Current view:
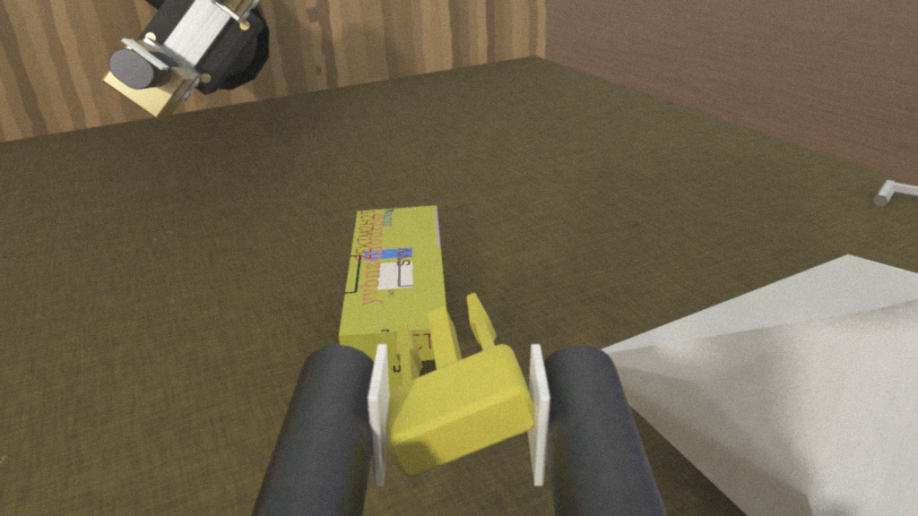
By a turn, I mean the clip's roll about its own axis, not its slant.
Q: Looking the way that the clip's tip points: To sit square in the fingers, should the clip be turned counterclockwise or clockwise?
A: clockwise

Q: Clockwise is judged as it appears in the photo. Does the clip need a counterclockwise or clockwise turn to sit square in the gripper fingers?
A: clockwise

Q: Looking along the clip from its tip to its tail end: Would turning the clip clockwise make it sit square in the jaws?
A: no
